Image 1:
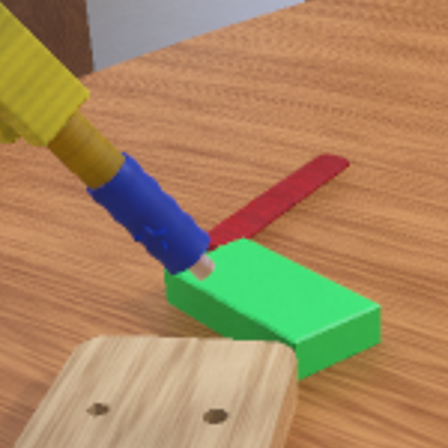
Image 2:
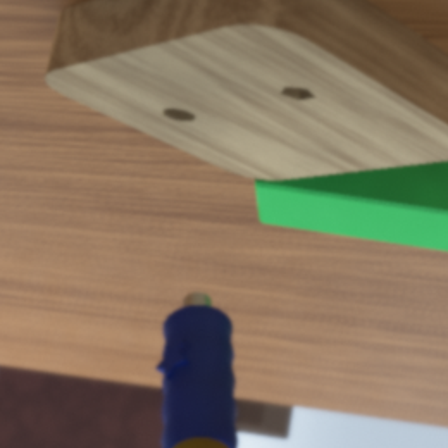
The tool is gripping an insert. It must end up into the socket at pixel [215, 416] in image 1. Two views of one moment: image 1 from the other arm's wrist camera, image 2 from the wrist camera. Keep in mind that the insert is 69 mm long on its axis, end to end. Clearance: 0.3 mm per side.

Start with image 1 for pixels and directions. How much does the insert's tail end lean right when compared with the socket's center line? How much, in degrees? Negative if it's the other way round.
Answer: -34
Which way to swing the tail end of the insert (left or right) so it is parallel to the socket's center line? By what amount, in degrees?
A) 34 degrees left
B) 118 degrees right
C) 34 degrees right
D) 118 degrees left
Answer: C
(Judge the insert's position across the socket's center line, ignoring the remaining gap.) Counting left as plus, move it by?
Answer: 0.9 mm
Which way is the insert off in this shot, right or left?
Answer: It's off to the right.
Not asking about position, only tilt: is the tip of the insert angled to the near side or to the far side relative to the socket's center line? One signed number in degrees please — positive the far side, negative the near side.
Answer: 8
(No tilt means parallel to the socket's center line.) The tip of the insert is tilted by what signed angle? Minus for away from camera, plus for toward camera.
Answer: -8°
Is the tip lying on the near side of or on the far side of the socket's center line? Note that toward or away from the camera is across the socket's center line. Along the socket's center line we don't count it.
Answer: Far side
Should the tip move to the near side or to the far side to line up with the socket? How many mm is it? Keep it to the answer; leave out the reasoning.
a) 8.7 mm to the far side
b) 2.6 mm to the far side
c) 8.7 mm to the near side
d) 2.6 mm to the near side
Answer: c
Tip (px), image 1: (206, 271)
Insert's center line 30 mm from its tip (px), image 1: (94, 160)
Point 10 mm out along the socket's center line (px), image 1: (210, 370)
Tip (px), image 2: (197, 301)
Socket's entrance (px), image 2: (179, 115)
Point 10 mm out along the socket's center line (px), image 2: (166, 180)
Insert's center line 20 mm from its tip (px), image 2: (199, 412)
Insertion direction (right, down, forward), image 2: [0.17, -0.95, 0.26]
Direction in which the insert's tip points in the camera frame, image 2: [-0.02, -0.67, 0.75]
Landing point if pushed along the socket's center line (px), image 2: (227, 134)
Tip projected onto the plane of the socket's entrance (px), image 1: (217, 390)
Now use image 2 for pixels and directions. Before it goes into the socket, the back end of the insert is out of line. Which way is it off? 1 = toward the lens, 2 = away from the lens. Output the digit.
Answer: 1
